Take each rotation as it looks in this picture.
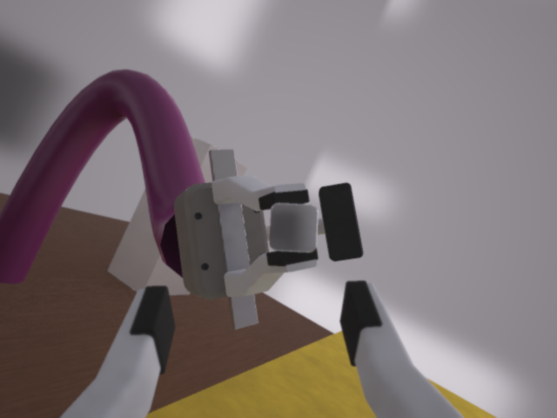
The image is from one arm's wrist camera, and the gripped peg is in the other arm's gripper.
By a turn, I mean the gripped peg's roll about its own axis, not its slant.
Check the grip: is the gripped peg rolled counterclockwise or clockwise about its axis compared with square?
clockwise
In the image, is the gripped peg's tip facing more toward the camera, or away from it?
toward
